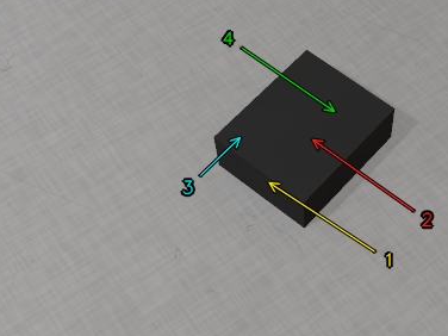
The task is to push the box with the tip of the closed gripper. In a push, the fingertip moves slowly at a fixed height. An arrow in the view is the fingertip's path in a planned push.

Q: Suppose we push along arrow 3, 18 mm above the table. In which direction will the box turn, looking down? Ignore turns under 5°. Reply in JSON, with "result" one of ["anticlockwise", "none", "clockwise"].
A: {"result": "clockwise"}
